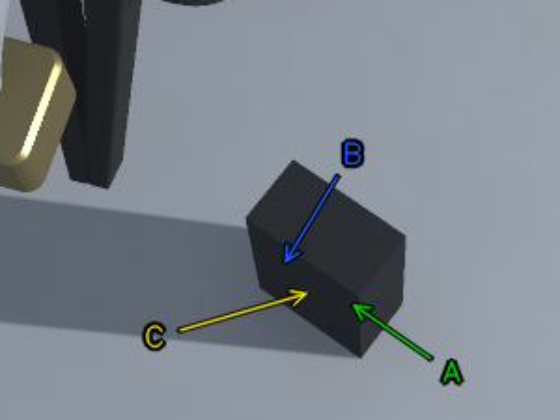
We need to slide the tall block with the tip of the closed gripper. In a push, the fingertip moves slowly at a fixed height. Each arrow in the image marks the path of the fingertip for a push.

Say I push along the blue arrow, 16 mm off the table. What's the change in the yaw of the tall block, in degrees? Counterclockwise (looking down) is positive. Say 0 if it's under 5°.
36
